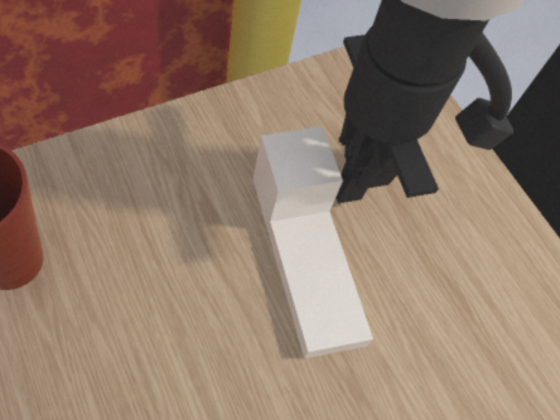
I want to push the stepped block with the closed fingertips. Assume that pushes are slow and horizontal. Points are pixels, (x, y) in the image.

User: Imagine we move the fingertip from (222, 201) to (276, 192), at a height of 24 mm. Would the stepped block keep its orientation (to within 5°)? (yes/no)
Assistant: no
